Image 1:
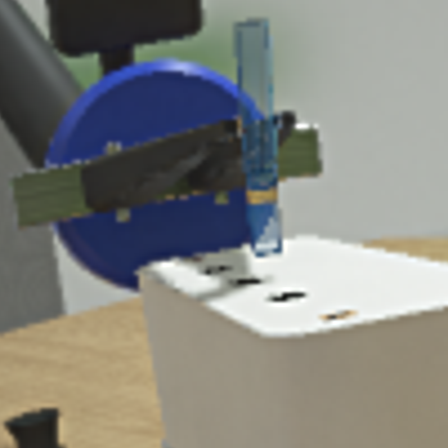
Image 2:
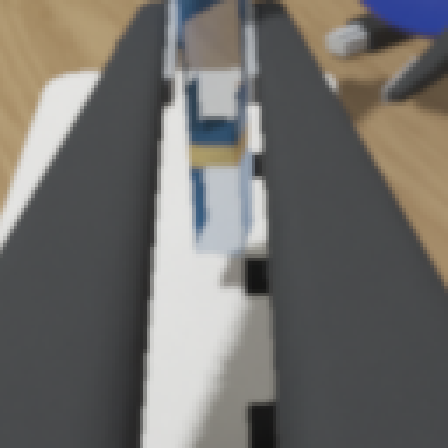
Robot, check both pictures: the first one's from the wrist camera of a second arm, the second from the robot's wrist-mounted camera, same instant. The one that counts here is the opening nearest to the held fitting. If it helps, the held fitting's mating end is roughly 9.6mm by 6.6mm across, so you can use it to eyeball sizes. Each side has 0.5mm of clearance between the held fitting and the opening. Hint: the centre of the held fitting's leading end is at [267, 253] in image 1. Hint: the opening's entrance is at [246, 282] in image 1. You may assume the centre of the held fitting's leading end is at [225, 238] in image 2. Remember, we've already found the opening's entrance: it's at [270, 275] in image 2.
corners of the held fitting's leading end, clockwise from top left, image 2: [209, 222], [254, 224], [242, 256], [195, 253]
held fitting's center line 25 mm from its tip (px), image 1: [259, 150]
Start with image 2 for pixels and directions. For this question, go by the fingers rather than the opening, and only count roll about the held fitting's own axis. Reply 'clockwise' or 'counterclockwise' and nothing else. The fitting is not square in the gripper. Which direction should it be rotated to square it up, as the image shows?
counterclockwise
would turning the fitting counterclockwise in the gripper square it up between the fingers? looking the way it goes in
yes
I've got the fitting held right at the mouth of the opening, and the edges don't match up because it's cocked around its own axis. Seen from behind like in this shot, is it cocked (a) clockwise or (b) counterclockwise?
a
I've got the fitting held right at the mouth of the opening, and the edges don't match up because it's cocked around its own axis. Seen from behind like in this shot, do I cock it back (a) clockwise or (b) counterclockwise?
b
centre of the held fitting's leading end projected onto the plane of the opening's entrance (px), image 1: [270, 277]
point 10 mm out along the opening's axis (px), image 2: [269, 212]
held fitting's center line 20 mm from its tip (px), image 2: [217, 101]
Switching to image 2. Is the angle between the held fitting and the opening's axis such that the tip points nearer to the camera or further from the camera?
nearer
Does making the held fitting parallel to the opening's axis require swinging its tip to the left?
yes
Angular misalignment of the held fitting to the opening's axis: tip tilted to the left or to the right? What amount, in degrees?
2° right
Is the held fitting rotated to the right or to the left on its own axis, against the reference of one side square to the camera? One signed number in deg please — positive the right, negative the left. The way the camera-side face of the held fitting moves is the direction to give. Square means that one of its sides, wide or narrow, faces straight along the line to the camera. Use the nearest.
-13
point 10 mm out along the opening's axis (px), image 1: [240, 241]
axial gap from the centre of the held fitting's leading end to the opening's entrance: 6 mm
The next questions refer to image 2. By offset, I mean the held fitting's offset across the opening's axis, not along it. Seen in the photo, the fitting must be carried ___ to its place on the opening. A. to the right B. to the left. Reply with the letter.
A
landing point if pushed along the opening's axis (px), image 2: [226, 276]
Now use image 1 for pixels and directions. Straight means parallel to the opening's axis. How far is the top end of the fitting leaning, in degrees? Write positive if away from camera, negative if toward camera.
-2°
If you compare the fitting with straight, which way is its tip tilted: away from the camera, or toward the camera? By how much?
Away from the camera, 2 degrees
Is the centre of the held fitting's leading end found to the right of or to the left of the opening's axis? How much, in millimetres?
6 mm right
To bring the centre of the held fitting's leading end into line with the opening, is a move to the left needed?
yes
